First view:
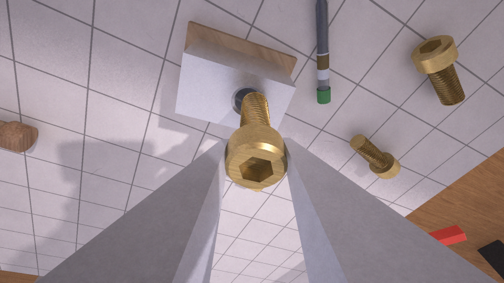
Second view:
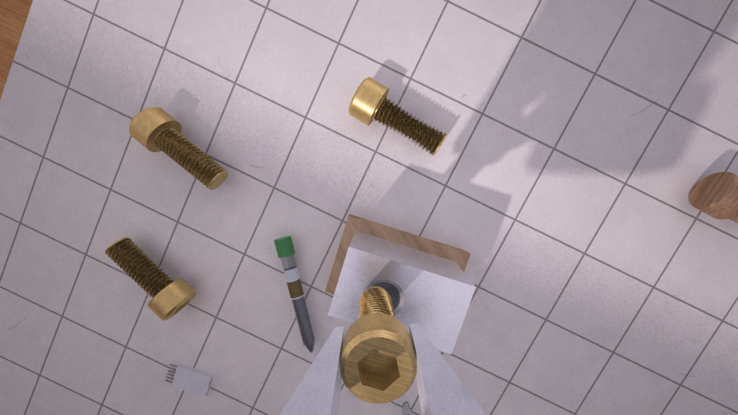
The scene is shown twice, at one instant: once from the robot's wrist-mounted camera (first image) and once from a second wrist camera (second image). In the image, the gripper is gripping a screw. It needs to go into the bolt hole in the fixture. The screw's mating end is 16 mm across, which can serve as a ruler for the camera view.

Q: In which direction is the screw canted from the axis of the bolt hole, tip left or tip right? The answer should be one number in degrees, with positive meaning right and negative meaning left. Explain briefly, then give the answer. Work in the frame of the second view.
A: Tip at [375, 301]
50 mm back along its center line: [377, 356]
If it were straight, that would be at [372, 359]
The difference has a component of 5.1 px right
At about 2.93 px/mm, that's 5.1 / 2.93 = 1.7 mm
Its back end leans asin(1.7 / 50) = 2° that way, so its tip points left
So: -2

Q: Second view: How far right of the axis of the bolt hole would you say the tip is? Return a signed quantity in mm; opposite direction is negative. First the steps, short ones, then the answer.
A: Tip at [375, 301], bolt hole at [384, 299]
Gap along the axis ≈ 2.4 mm
Pushed straight in, it lands at [375, 299]
Its miss has a component of 8.4 px left
Scale that way ≈ 1.97 px/mm
Offset = 8.4 / 1.97 = 4.3 mm
So: -4.3

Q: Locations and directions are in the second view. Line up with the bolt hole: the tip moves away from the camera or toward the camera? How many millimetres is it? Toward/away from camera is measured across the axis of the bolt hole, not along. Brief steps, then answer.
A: The second view: tip at [375, 301], bolt hole at [384, 299]
The first view: tip at [254, 103], bolt hole at [247, 101]
Let g be the gap along the axis, d the offset away from the second view's camera, and s the offset to the right in the second view
s ≈ -4.3 mm
In the second view it looks 1.0 mm out along the axis: 0.38 g + 0.93 d + 0.03 s = 1.0
In the first view it looks 1.1 mm out along the axis: 0.41 g - 0.91 d - 0.05 s = 1.1
Solving: g = 2.5 mm, d = 0.2 mm
So: 0.2 mm toward

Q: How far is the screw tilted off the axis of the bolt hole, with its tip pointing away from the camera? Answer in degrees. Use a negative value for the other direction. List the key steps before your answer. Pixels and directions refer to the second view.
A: If it were straight, the screw would be seen about 23° from end-on
It's seen about 21° from end-on
Its back end leans 23 - 21 = 2° toward the camera, so its tip points away from the camera
So: 2

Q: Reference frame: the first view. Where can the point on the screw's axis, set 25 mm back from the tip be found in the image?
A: [255, 125]

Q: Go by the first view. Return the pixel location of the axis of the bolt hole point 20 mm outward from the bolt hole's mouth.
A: [248, 117]

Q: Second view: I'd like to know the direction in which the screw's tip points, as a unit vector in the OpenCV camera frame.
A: [0.01, -0.08, 1.00]

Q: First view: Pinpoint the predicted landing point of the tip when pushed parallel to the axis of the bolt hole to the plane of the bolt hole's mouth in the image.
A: [254, 101]
